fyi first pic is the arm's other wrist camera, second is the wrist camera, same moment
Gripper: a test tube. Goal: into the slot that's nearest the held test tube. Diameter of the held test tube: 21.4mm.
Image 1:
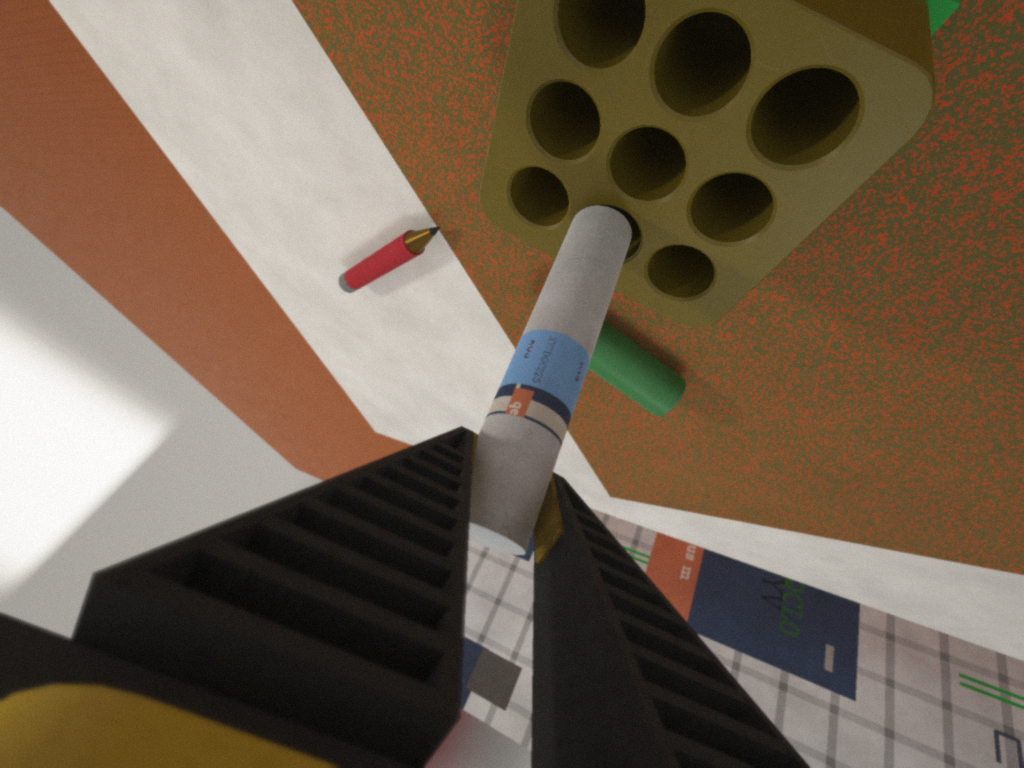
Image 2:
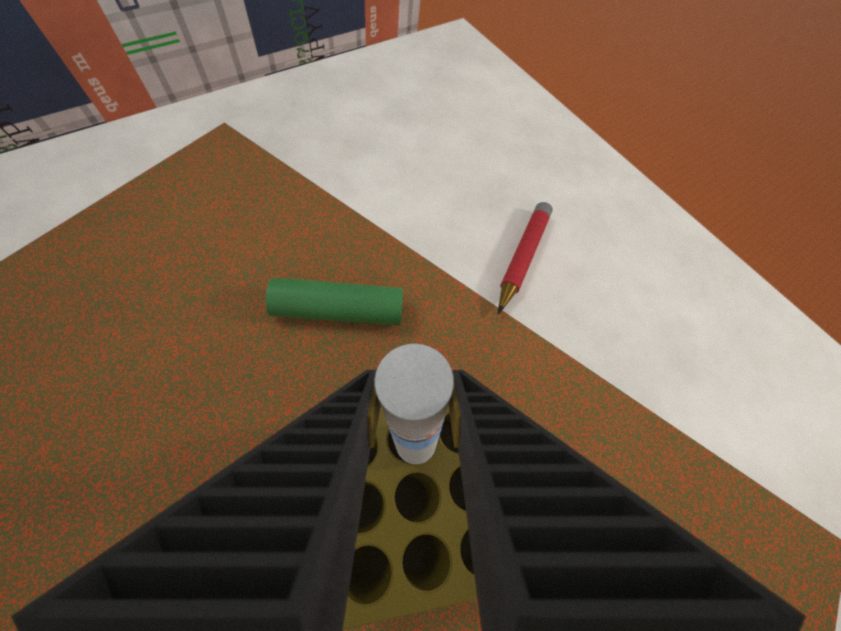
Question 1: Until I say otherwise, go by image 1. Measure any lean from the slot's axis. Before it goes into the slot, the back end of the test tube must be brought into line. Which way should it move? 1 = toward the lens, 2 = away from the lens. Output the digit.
1

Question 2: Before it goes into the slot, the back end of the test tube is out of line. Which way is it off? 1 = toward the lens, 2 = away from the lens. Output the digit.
2

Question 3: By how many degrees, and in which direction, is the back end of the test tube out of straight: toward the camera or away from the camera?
2°, away from the camera

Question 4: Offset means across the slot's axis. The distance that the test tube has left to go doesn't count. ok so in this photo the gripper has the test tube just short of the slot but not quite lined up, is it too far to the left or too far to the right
too far to the left

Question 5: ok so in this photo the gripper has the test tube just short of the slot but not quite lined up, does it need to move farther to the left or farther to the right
farther to the right

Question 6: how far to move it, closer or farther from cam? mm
farther, 2.9 mm

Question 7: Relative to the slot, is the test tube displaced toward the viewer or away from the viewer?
Toward the viewer

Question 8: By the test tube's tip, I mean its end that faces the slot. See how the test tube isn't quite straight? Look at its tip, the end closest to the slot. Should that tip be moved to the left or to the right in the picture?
Right

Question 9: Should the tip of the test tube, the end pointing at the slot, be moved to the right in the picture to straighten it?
Yes
